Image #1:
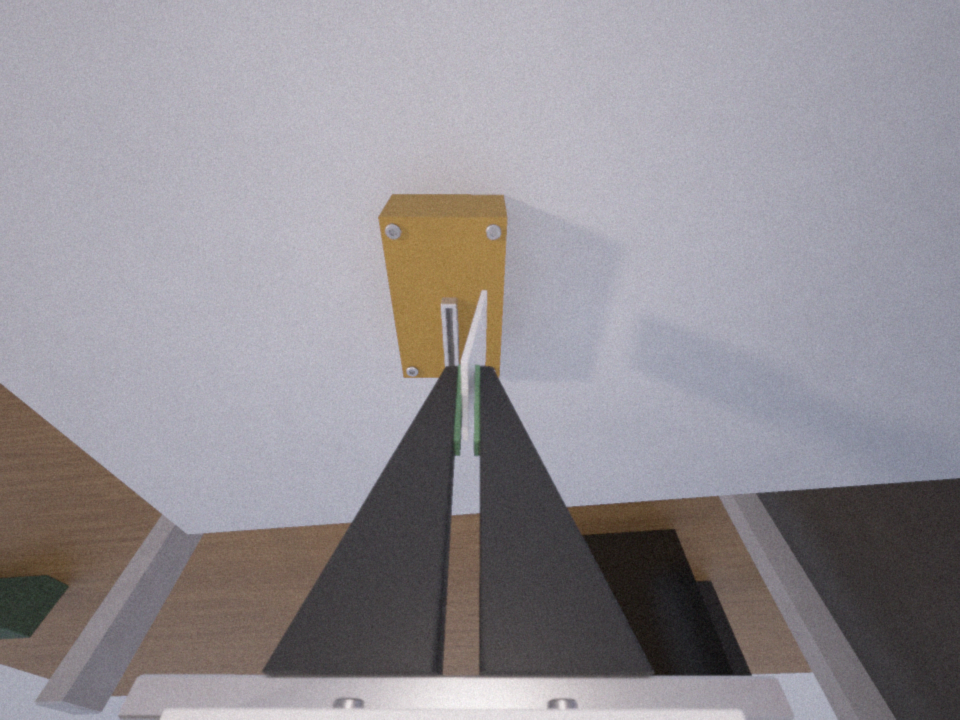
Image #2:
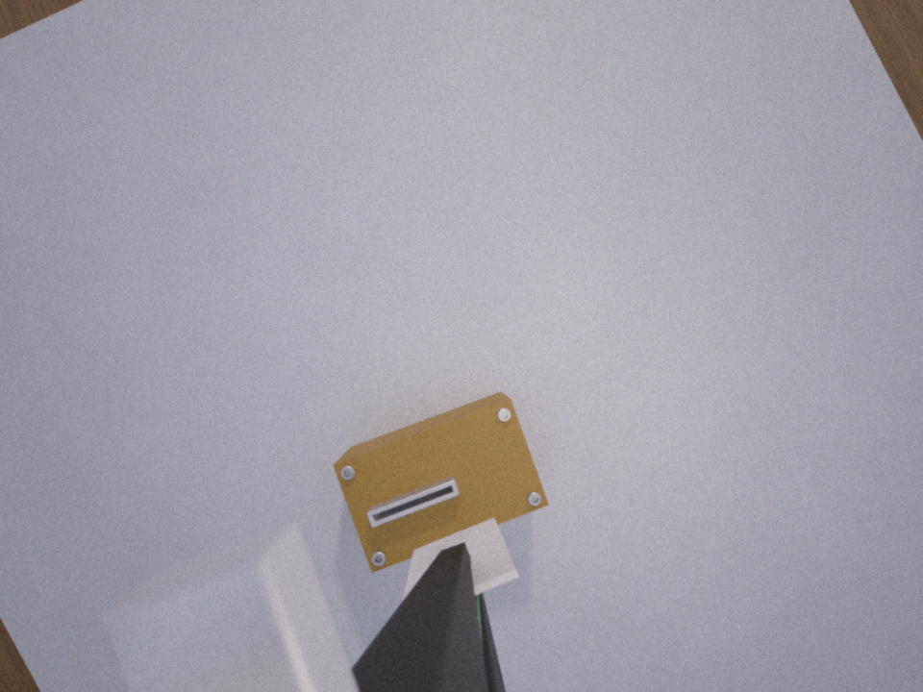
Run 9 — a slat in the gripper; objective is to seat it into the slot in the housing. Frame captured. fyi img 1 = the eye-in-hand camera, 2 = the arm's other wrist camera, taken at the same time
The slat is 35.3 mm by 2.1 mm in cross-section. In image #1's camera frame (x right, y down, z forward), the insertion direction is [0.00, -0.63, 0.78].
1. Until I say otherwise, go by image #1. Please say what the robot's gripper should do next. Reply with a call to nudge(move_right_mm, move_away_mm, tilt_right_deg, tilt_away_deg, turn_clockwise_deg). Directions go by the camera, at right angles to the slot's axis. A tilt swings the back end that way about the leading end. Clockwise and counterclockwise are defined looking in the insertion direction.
nudge(-14.8, 14.4, 8, 2, 0)
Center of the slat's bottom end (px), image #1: (483, 327)
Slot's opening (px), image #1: (450, 341)
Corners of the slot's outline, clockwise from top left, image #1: (445, 308), (452, 308), (454, 370), (449, 370)
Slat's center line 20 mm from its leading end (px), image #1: (477, 353)
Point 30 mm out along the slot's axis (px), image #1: (446, 384)
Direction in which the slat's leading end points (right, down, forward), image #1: [0.13, -0.58, 0.80]
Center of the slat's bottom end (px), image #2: (455, 535)
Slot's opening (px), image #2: (413, 504)
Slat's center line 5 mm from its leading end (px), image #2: (455, 540)
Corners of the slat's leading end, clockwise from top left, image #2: (413, 549), (494, 517), (496, 522), (415, 555)
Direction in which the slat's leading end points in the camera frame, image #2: [-0.04, 0.16, 0.99]
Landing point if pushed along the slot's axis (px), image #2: (455, 526)
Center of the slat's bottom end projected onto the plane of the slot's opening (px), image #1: (483, 317)
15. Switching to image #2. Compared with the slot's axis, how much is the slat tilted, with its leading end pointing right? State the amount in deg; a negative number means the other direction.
+1
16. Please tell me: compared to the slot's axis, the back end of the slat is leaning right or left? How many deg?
1° left
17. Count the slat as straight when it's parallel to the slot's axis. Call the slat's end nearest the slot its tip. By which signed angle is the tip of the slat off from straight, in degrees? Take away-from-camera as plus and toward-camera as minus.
+8°
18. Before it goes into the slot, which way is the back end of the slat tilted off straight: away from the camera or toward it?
The back end is tilted 8° toward the camera.
